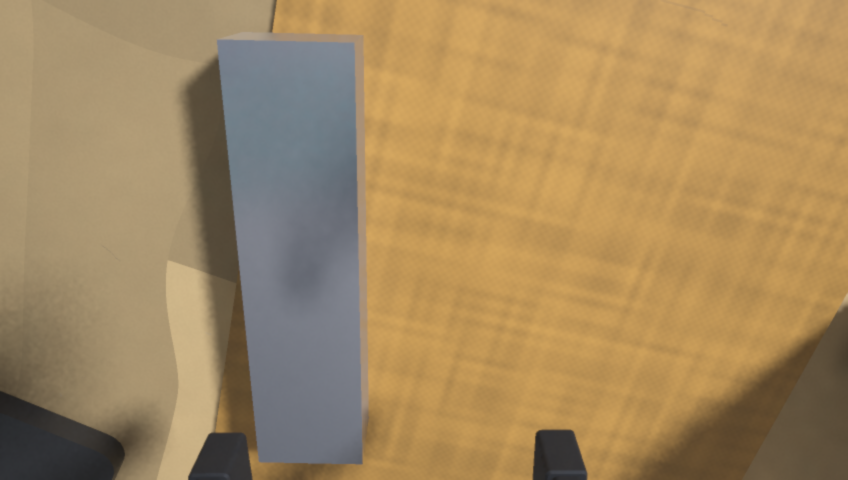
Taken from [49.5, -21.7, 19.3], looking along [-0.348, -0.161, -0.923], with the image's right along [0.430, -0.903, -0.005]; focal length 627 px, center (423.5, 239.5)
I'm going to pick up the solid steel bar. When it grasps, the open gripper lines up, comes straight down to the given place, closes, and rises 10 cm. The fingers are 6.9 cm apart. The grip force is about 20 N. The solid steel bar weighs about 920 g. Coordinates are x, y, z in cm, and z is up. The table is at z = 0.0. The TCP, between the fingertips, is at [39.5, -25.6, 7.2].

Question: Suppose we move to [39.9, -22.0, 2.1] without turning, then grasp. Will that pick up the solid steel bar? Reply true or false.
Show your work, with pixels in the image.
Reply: Open fingertips: [189, 290] and [413, 288]
Their height above the table: 2.1 cm
Way in: clear.
The fingers overlap it by 0.3 cm from their tips.
Width at the pads: 3.5 cm
Once gripped, the pads press on it head-on.
Weight: about 920 g
Center of mass: [307, 264], 0.4 cm horizontally from the middle of where it's gripped
The pads can hold that.
Answer: true
